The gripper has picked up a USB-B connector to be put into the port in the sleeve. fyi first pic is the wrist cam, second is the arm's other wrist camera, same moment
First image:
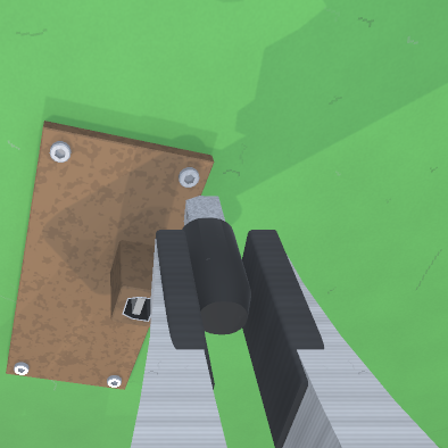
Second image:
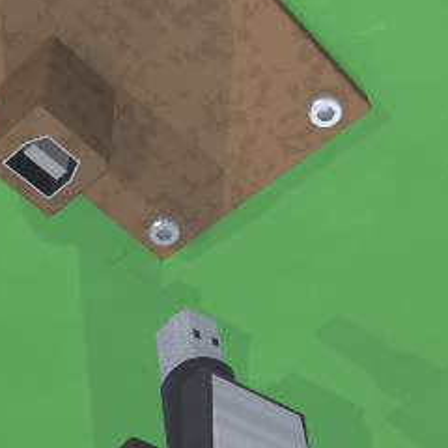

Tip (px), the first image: [200, 210]
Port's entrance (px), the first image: [138, 308]
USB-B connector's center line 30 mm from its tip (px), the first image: [216, 288]
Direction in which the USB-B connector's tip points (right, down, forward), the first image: [0.05, -0.58, 0.81]
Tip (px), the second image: [188, 327]
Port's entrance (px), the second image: [44, 165]
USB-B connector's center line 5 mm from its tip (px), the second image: [192, 349]
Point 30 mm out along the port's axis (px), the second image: [21, 308]
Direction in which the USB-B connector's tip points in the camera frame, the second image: [-0.10, -0.66, 0.75]
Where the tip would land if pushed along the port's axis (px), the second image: [188, 318]
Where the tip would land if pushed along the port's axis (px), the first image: [199, 205]
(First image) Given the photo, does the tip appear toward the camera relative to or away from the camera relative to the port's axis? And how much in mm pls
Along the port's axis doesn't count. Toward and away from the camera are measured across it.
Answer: Toward, 30.8 mm
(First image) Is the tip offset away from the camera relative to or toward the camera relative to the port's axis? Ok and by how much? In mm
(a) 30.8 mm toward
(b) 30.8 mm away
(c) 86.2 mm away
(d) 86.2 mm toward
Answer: a
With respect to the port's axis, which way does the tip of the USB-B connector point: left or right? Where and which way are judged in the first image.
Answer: Right
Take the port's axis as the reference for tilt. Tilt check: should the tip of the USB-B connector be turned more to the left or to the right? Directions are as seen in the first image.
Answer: left
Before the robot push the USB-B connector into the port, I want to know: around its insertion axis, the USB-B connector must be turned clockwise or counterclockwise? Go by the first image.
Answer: Clockwise
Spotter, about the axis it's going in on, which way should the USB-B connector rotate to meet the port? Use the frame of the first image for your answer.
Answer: Clockwise
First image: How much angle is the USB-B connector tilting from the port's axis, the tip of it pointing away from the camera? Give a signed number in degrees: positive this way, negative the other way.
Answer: 5
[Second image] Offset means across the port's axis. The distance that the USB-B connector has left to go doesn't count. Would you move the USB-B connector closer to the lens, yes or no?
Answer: Yes
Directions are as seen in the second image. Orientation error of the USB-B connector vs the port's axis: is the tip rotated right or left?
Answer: Left
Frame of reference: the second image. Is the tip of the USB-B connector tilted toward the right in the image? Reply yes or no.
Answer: no
